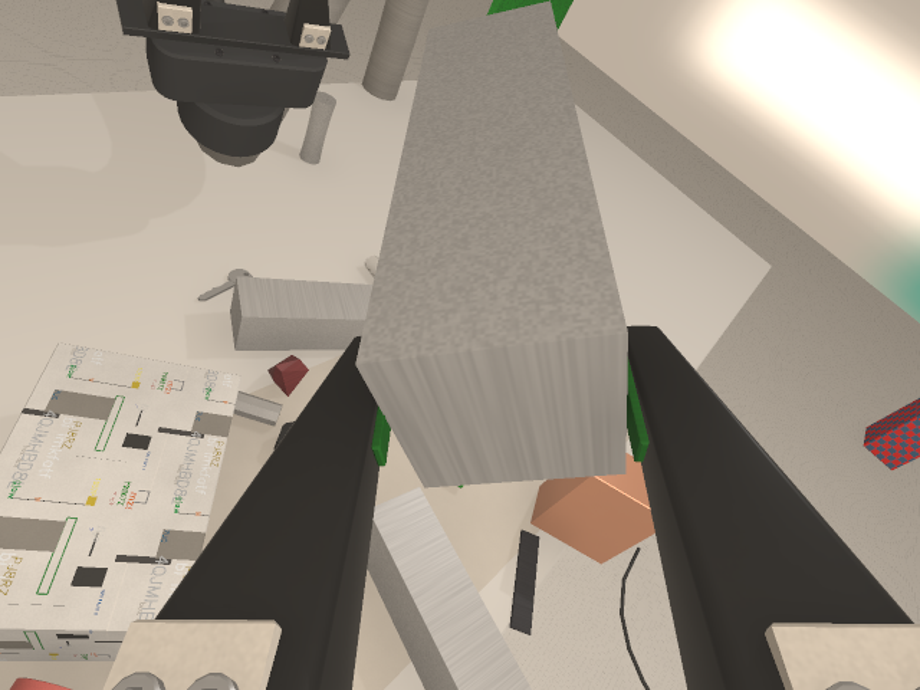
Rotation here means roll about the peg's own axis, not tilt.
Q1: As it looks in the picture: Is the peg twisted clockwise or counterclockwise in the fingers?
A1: counterclockwise
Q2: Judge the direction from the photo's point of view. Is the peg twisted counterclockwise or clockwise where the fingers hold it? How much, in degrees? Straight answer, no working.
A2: 8° counterclockwise
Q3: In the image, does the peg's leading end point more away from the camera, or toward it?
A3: away
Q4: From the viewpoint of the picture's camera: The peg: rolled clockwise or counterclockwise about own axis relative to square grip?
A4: counterclockwise
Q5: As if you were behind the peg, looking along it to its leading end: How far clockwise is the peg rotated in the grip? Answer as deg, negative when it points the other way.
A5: -8
